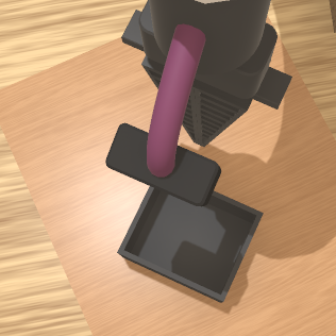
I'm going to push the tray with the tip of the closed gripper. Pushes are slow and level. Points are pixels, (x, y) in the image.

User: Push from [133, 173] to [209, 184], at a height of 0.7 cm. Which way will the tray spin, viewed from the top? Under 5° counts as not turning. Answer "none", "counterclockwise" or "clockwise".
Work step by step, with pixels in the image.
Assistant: In the image, it goes mostly right.
The center of mass is at [191, 237].
The push's line passes above the center of mass.
Pushing right, above the center of mass, turns it clockwise.
Answer: clockwise
